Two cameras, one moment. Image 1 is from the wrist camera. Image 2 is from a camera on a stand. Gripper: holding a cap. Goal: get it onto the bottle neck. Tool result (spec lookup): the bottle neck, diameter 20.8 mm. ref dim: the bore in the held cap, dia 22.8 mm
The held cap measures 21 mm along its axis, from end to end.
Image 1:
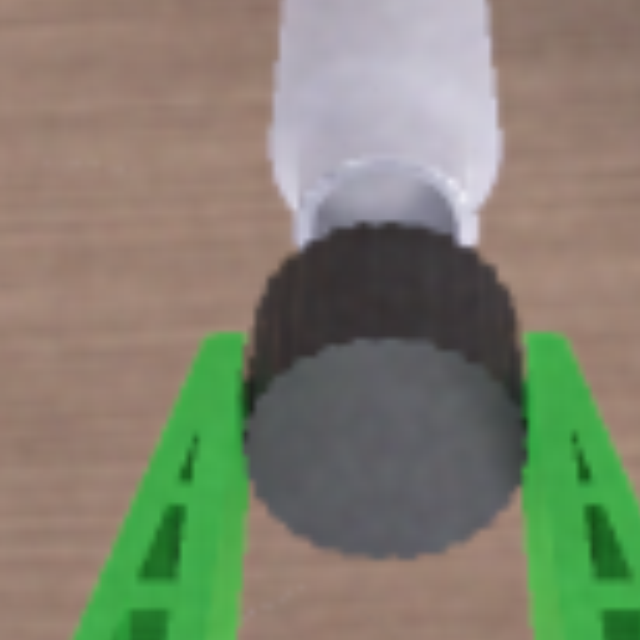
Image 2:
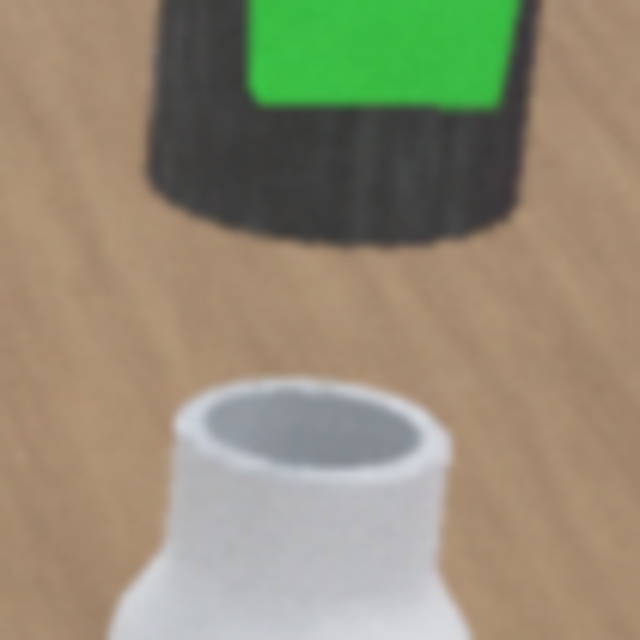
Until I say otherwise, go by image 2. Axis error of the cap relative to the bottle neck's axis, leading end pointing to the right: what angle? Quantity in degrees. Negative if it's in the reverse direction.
0

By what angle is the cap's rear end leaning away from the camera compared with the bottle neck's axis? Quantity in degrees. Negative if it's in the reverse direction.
0
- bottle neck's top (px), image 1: (385,234)
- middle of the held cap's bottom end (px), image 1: (385,331)
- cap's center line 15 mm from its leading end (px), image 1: (385,417)
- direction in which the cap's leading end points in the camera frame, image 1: [0.00, -0.53, 0.85]
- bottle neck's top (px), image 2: (312,428)
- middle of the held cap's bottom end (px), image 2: (330,186)
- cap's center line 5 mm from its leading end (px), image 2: (336,124)
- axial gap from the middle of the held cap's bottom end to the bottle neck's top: 20 mm
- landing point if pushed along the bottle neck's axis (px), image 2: (307,427)
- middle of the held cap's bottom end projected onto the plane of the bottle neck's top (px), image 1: (385,230)

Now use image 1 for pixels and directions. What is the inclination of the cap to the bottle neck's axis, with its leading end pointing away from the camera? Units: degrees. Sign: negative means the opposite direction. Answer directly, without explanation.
0
